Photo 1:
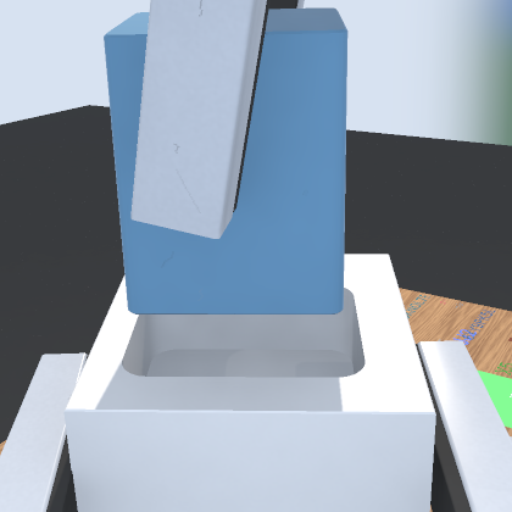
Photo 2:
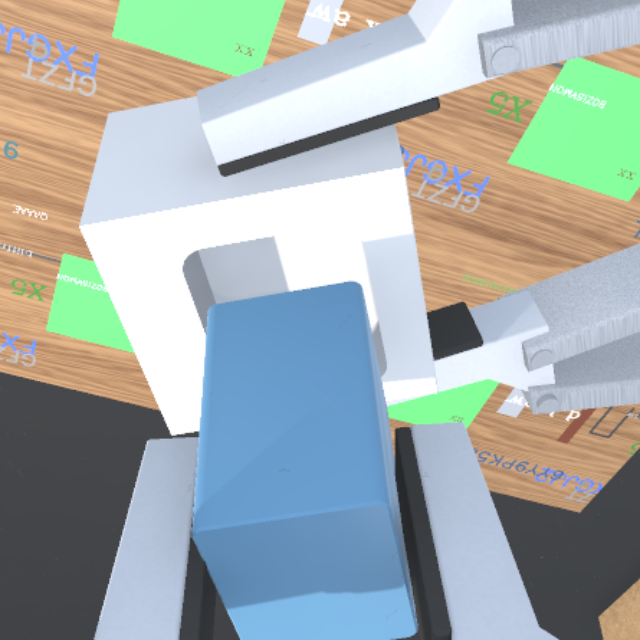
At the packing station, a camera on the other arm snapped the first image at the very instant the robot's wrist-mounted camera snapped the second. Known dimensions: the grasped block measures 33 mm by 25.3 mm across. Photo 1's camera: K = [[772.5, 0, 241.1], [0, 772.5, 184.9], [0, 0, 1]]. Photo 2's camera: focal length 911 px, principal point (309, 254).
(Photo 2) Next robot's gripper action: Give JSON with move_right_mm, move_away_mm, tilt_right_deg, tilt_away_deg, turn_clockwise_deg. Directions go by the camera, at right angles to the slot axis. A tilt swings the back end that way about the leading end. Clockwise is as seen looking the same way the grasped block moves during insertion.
{"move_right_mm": -1.9, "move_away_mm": -0.5, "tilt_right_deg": 0, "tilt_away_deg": 0, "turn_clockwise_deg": 0}
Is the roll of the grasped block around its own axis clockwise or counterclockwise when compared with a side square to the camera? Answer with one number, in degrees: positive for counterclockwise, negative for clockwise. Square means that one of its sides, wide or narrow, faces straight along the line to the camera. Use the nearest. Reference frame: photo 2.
9
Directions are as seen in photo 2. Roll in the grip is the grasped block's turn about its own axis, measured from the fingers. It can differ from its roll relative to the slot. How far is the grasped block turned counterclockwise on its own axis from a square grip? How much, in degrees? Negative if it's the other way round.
9
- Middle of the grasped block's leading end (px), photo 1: (239, 278)
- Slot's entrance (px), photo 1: (245, 325)
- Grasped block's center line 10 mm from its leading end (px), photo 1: (237, 222)
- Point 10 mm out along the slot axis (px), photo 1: (244, 273)
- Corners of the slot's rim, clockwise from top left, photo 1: (149, 284), (351, 284), (367, 377), (116, 376)
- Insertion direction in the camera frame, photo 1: [0.03, 0.94, 0.34]
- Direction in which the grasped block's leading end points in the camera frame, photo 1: [0.03, 0.94, 0.33]
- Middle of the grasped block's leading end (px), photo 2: (302, 362)
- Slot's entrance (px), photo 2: (290, 320)
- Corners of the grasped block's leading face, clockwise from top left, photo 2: (205, 304), (360, 277), (388, 414), (252, 435)
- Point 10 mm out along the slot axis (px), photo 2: (291, 361)
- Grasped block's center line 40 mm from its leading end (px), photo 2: (311, 573)
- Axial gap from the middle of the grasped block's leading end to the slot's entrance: 10.0 mm
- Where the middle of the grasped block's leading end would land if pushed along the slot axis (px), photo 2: (300, 322)
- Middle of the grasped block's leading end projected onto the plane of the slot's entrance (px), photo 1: (240, 330)
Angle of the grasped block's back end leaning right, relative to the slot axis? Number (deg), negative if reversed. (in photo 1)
0
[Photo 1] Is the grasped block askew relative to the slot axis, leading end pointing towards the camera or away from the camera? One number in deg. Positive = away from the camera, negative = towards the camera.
0
